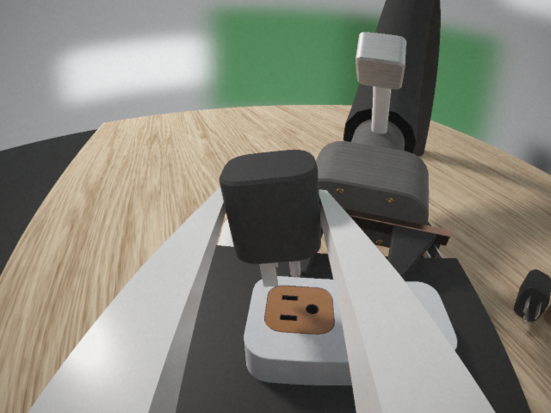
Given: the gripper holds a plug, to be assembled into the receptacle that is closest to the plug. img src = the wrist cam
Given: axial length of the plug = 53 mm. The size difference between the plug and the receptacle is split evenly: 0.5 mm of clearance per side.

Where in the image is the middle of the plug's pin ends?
(282, 275)
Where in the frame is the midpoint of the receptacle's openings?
(300, 308)
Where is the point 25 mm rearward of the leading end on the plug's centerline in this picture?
(276, 229)
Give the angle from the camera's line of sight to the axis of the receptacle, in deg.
41
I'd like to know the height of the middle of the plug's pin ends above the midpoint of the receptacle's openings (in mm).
16.8
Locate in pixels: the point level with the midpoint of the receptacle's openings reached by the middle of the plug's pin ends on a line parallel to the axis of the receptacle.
(281, 300)
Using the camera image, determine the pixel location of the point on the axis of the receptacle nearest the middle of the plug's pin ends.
(303, 283)
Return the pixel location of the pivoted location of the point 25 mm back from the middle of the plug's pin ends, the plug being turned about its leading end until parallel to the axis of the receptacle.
(285, 229)
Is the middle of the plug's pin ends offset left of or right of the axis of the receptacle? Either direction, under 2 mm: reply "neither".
Left
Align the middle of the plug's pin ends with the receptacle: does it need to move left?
No
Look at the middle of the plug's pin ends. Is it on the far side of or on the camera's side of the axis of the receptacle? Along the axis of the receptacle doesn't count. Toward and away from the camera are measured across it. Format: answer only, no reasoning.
Far side
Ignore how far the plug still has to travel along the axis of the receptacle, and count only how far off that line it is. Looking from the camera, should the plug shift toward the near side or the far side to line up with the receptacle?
Near side
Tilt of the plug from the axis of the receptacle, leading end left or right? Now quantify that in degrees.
8° right
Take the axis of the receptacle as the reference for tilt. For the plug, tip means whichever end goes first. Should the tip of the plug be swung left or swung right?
It should be swung left.
